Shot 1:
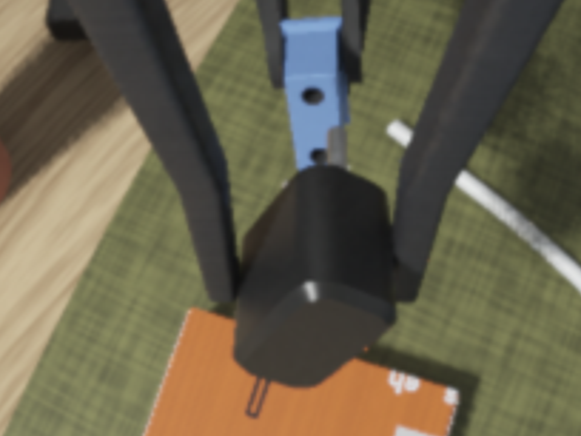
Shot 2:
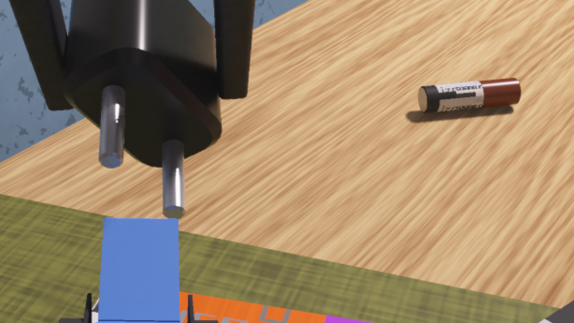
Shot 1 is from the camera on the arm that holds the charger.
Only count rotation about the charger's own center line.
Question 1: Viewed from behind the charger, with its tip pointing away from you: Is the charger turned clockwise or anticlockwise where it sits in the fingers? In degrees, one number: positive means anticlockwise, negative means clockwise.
-31

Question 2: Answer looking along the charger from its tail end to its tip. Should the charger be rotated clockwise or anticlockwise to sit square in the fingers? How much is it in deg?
31° anticlockwise

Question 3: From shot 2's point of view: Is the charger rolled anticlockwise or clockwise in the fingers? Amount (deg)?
31° anticlockwise

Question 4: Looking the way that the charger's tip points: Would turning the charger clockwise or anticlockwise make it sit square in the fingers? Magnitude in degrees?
31° anticlockwise
